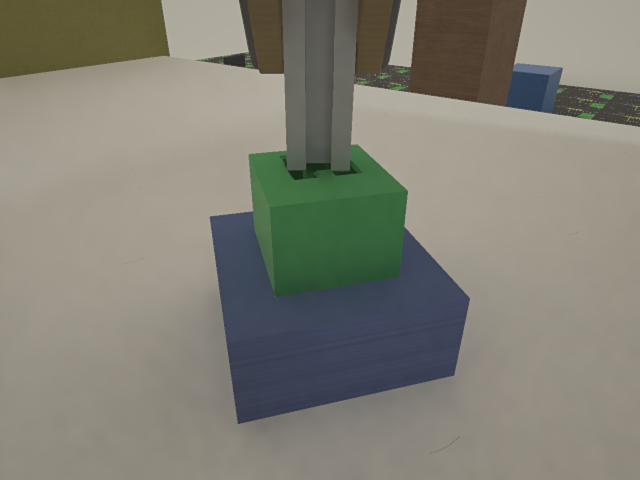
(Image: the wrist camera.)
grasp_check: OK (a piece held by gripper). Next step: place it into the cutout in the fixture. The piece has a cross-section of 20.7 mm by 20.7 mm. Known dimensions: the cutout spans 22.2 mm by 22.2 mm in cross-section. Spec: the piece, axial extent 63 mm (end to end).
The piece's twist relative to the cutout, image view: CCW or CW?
CW
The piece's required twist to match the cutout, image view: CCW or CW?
CCW
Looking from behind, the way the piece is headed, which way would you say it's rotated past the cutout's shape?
Clockwise.
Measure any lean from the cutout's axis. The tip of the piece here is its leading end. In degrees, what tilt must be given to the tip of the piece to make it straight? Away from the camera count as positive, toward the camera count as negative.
-2.4°
